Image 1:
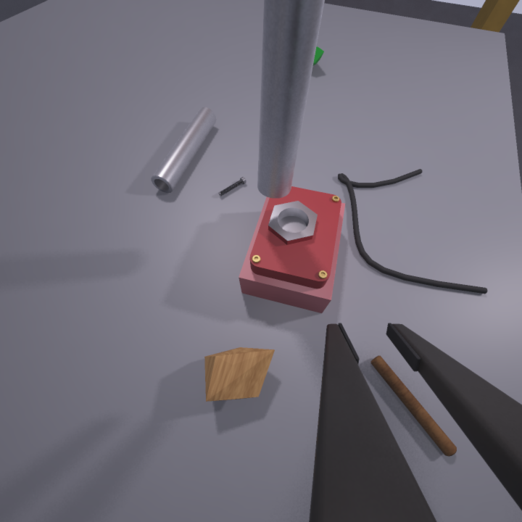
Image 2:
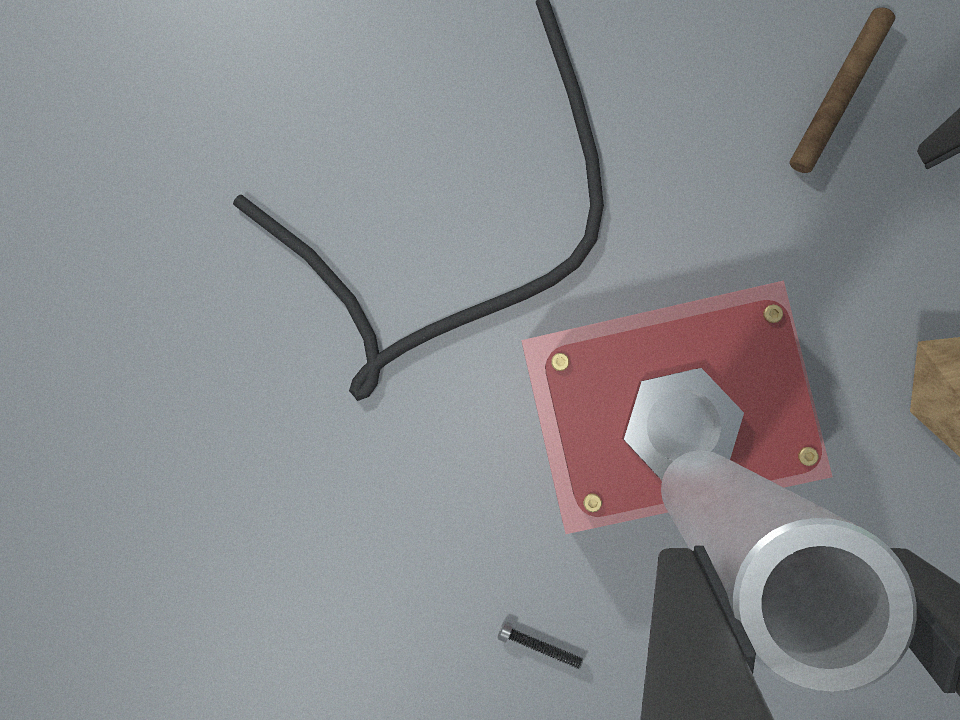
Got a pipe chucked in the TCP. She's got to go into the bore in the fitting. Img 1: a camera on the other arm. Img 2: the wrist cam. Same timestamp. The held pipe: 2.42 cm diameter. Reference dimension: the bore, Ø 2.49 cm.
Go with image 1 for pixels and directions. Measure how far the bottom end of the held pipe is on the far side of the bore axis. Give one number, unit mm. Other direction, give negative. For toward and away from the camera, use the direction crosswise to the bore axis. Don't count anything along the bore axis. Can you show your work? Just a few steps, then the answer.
Leading end at (274, 186), bore at (293, 219)
Gap along the axis ≈ 27.2 mm
Pushed straight in, it lands at (272, 211)
Its miss has a component of 6.4 px to the far side
Scale that way ≈ 0.98 px/mm
Offset = 6.4 / 0.98 = 6.5 mm
Final answer: +6.5
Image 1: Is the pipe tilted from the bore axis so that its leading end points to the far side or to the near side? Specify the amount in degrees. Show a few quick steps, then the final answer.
Leading end at (274, 186)
50 mm back along its center line: (281, 114)
If it were straight, that would be at (278, 118)
The difference has a component of 4.6 px to the far side
At about 1.11 px/mm, that's 4.6 / 1.11 = 4.1 mm
Its tail end leans asin(4.1 / 50) = 5° that way, so its leading end points to the near side
Final answer: 5° to the near side
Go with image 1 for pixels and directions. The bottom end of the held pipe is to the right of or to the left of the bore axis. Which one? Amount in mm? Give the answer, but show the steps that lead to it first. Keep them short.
Leading end at (274, 186), bore at (293, 219)
Gap along the axis ≈ 27.2 mm
Pushed straight in, it lands at (272, 211)
Its miss has a component of 21.2 px left
Scale that way ≈ 1.24 px/mm
Offset = 21.2 / 1.24 = 17.1 mm
Final answer: 17.1 mm left
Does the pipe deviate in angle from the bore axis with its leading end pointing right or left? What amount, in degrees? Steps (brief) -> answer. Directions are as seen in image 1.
Leading end at (274, 186)
50 mm back along its center line: (281, 114)
If it were straight, that would be at (278, 118)
The difference has a component of 3.2 px right
At about 1.83 px/mm, that's 3.2 / 1.83 = 1.7 mm
Its tail end leans asin(1.7 / 50) = 2° that way, so its leading end points left
Final answer: 2° left
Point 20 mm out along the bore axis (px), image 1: (296, 202)
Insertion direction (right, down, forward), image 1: [-0.01, 0.48, 0.88]
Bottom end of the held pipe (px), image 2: (701, 490)
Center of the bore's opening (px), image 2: (683, 426)
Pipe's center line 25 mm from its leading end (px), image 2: (714, 502)
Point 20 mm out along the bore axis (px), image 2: (696, 429)
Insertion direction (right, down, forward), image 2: [0.06, 0.04, 1.00]
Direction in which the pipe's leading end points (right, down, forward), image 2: [0.15, 0.05, 0.99]
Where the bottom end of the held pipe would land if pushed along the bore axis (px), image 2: (683, 479)
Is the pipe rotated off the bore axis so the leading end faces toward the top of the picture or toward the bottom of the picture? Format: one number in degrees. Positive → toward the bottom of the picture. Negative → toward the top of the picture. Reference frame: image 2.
0
